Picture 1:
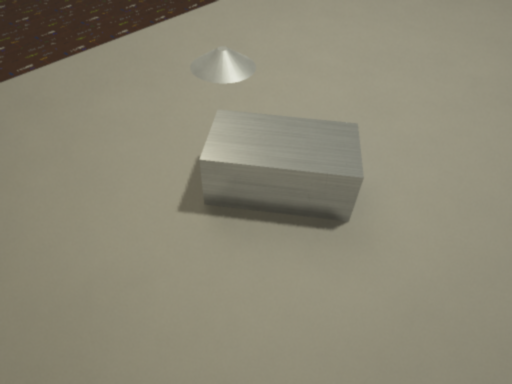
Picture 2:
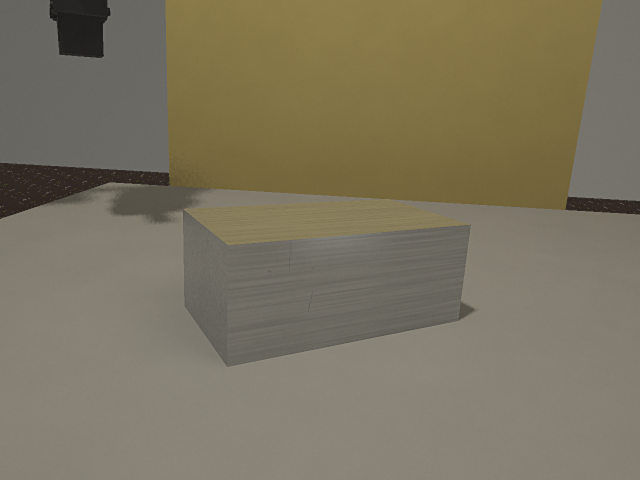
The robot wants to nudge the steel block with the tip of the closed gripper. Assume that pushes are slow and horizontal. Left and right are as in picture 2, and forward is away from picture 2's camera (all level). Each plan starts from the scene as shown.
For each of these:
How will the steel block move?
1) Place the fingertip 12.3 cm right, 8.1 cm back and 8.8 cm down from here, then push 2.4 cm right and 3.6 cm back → It slides along with almost no turn.
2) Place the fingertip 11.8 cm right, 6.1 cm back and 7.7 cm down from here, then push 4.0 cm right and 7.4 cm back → It slides along with almost no turn.
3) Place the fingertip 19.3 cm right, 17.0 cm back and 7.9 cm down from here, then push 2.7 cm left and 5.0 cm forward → It slides, and turns counterclockwise by about 15° (seen from above).
